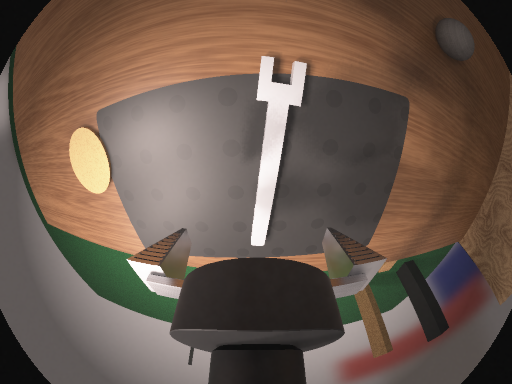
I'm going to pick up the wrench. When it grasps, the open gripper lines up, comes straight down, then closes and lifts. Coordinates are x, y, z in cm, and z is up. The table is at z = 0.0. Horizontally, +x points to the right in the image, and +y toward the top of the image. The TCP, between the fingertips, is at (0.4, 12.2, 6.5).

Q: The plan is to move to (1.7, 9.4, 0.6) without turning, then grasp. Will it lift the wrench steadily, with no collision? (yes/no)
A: yes

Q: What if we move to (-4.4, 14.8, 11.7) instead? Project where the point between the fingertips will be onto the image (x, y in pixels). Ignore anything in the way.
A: (154, 270)

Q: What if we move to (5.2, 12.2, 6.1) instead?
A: (318, 232)

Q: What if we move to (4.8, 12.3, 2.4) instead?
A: (304, 204)

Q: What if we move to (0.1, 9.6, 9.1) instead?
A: (253, 286)
